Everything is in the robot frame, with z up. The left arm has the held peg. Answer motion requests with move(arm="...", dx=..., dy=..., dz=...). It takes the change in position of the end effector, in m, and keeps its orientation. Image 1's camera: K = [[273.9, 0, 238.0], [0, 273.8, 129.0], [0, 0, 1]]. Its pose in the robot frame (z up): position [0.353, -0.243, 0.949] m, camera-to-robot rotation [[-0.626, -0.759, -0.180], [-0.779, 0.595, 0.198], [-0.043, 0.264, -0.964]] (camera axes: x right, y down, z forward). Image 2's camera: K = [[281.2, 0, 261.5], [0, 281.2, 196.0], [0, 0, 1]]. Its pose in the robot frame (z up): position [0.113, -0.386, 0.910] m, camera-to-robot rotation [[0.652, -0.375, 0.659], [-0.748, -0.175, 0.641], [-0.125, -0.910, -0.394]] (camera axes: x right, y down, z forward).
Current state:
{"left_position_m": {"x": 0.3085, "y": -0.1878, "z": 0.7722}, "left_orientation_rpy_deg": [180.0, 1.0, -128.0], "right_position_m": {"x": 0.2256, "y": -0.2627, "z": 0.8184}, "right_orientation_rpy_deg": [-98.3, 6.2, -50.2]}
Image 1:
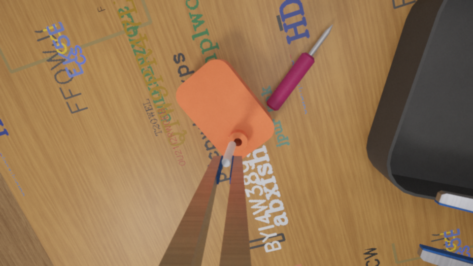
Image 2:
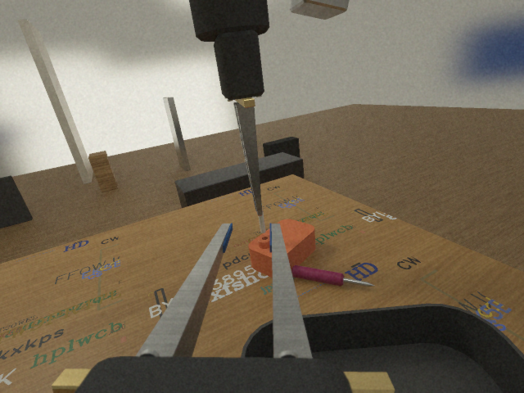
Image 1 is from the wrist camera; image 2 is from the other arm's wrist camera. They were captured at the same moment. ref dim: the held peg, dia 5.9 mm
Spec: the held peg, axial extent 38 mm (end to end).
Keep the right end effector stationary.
move(arm="right", dx=0.0000, dy=0.0000, dz=0.0000)
